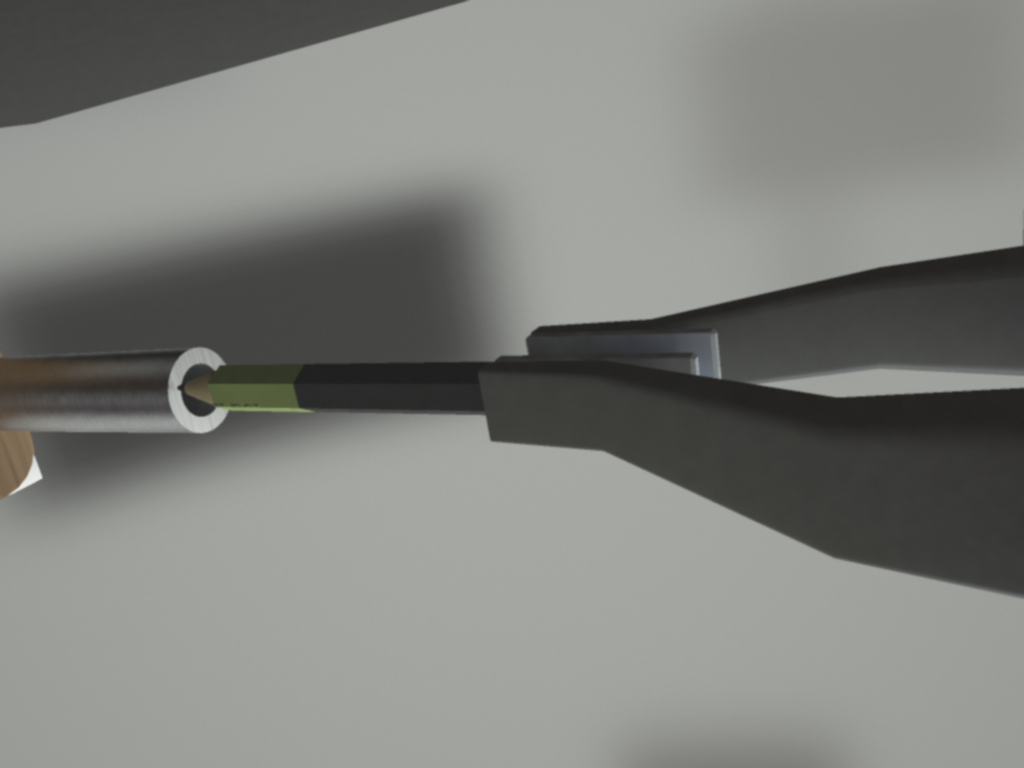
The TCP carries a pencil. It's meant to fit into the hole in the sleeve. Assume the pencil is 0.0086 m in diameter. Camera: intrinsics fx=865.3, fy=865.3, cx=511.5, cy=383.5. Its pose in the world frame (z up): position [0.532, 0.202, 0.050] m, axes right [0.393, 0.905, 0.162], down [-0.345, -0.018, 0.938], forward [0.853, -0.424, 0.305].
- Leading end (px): (178, 387)
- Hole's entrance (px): (201, 390)
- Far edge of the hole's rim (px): (221, 389)
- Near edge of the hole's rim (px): (180, 390)
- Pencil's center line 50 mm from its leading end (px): (405, 388)
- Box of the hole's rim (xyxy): [180, 363, 221, 417]
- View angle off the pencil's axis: 42°
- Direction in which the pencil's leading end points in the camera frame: [-0.89, 0.00, 0.46]
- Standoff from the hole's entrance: 1.0 mm
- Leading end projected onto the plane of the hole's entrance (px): (174, 387)
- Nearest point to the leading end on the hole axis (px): (205, 390)
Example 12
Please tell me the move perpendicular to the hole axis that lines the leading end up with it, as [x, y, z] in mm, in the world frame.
[6.1, 0.0, 2.7]
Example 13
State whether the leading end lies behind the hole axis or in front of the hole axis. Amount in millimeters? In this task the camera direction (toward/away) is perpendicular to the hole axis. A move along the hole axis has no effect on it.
In front, 6.7 mm
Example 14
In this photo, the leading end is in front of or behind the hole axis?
In front
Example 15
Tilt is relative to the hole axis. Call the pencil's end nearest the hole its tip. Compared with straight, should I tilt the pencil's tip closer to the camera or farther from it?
Closer to the camera.
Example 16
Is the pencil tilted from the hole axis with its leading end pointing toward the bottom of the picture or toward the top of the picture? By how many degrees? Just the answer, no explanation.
Up, 1°
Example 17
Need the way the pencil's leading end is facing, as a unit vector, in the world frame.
[0.04, -1.00, 0.00]
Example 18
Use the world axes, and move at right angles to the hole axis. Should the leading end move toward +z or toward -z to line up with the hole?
+z
